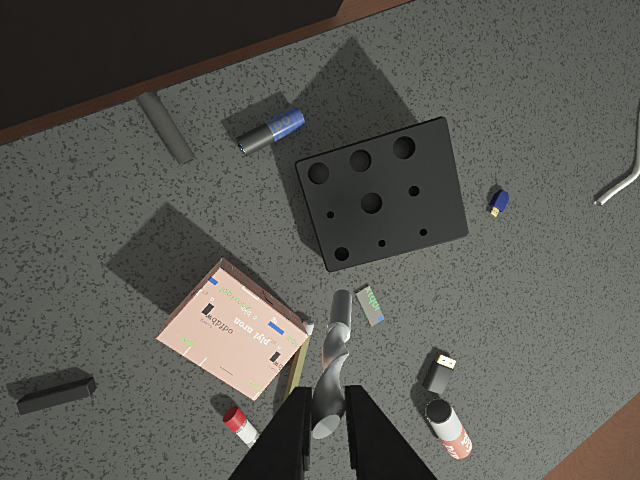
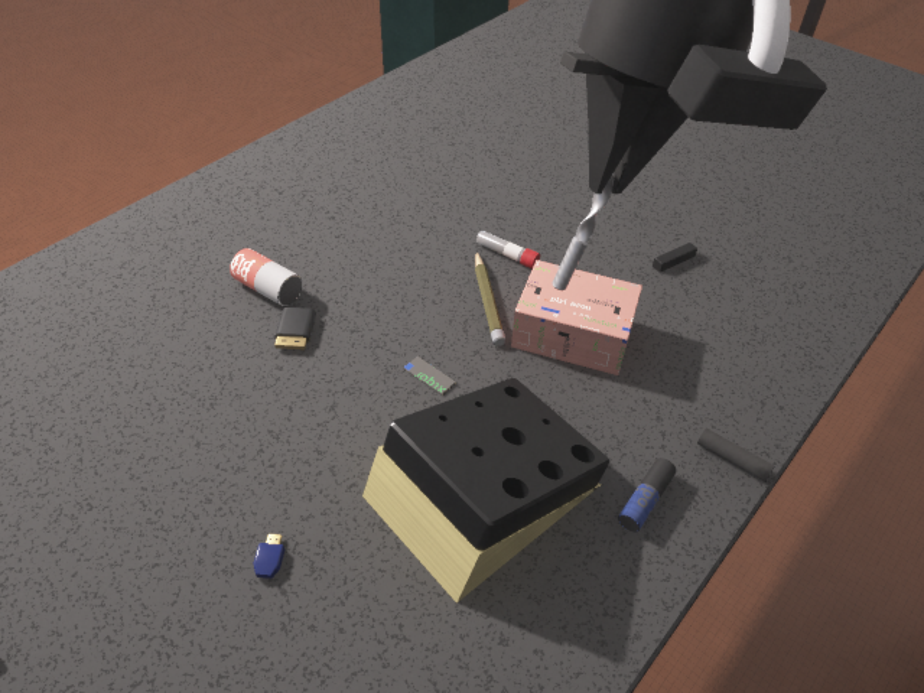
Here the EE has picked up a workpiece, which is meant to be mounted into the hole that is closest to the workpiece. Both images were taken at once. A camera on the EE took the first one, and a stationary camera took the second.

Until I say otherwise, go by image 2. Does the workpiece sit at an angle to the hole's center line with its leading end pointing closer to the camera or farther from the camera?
closer
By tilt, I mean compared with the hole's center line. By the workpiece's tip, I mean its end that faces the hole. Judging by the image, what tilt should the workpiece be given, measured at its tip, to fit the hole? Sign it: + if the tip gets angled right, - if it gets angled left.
2°
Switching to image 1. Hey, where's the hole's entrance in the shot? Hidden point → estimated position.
(341, 254)
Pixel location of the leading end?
(342, 297)
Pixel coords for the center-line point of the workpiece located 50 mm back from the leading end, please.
(333, 366)
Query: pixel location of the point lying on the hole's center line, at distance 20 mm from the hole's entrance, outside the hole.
(341, 262)
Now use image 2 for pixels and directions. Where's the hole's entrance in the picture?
(512, 392)
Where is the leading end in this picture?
(558, 287)
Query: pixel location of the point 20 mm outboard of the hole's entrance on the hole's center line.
(522, 367)
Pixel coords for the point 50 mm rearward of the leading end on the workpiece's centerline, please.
(594, 211)
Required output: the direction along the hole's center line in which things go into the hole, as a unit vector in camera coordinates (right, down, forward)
[-0.28, 0.79, 0.54]
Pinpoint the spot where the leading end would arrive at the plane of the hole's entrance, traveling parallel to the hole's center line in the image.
(513, 393)
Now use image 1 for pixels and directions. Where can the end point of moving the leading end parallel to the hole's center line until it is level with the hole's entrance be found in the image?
(341, 252)
